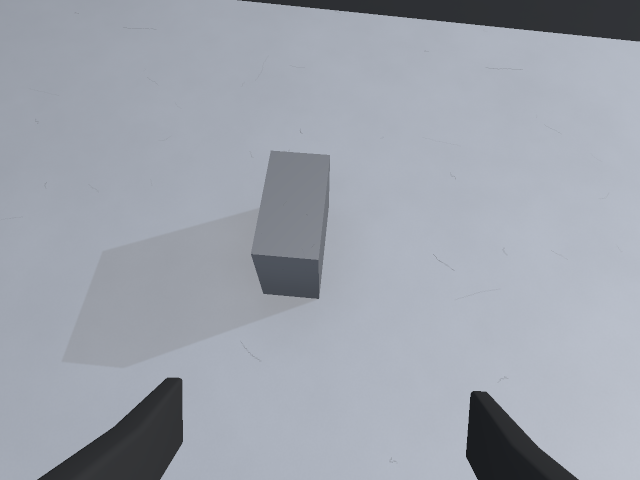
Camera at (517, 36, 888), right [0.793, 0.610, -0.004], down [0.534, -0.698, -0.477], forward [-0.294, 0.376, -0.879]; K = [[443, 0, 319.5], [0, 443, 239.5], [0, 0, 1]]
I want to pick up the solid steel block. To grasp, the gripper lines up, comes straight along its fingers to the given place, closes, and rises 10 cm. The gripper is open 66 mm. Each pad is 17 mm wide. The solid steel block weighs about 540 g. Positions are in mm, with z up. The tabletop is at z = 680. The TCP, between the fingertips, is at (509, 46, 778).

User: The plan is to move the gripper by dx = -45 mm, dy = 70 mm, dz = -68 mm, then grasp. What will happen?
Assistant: A finger hits the solid steel block on the way in.
